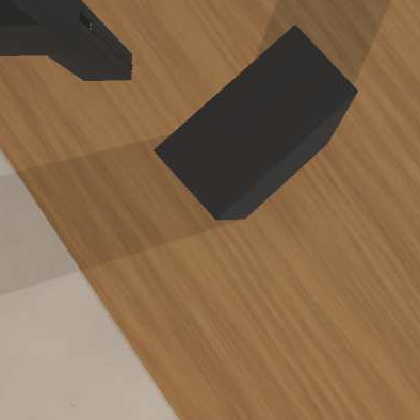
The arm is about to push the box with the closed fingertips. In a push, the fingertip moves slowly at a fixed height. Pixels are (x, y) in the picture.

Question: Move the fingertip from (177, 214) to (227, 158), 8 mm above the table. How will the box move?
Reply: It slides, and turns clockwise by about 35° (seen from above).
